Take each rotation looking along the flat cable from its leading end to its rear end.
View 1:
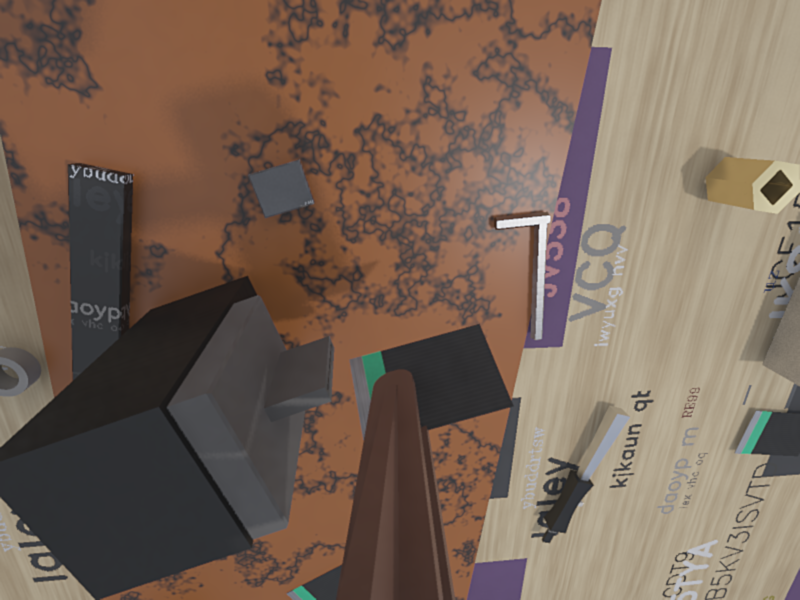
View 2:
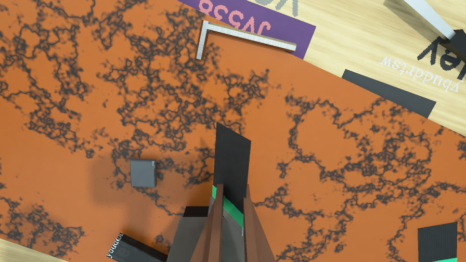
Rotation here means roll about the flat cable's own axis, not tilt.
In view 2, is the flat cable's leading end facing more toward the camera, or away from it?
Away
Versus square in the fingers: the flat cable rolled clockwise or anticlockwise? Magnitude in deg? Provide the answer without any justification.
Clockwise, 30 degrees
